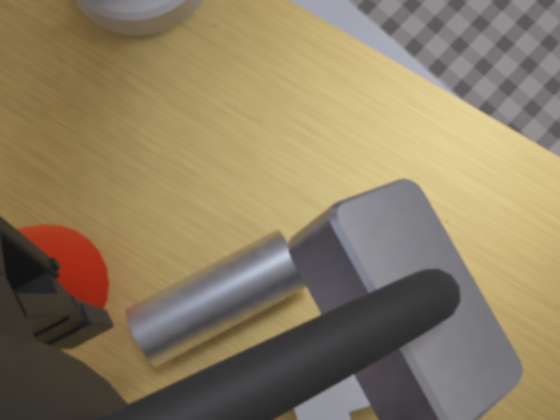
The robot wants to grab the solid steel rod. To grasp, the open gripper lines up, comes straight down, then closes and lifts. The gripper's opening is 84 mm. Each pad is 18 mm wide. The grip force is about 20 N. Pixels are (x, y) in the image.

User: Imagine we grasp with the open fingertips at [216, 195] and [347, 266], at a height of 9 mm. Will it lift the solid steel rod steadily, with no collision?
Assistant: No
